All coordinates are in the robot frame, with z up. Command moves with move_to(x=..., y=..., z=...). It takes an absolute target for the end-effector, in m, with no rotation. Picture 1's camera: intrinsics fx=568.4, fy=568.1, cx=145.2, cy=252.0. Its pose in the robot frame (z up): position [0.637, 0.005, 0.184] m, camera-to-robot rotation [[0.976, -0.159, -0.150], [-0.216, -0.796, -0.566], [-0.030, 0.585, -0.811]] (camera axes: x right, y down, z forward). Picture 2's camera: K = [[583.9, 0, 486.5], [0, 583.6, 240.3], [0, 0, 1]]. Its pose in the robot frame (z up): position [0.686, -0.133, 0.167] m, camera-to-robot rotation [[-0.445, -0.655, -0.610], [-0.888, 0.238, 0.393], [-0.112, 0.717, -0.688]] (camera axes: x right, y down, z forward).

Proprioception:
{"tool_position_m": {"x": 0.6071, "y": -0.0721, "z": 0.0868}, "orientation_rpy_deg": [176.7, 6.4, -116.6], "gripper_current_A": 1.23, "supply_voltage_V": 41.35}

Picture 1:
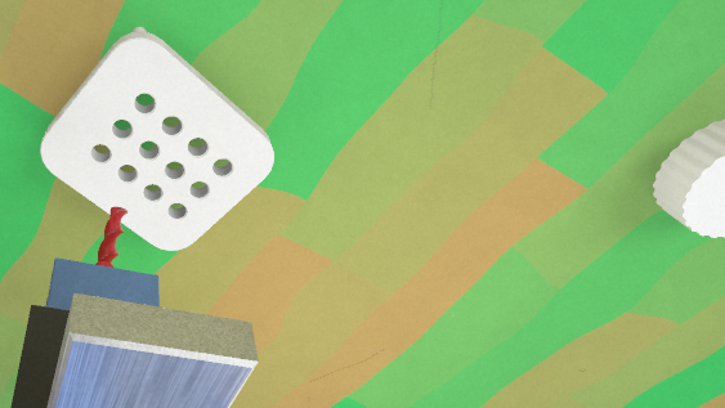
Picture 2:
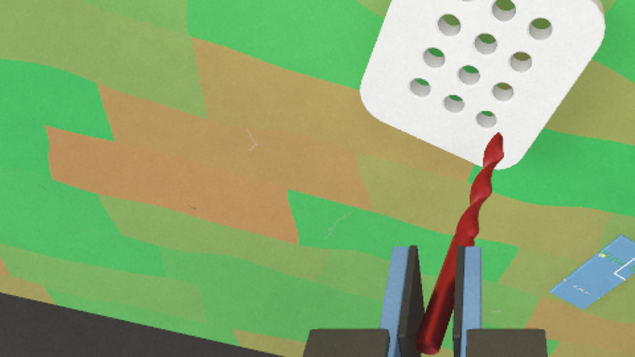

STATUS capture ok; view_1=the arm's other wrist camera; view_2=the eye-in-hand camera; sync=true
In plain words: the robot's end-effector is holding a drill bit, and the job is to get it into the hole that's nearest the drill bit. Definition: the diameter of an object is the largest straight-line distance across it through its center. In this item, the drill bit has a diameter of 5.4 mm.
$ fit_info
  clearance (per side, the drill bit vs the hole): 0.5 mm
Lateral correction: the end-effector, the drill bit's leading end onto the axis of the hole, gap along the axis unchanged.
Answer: move_to(x=0.6083, y=-0.0716, z=0.0868)
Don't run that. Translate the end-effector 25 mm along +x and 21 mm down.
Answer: move_to(x=0.6321, y=-0.0721, z=0.0658)
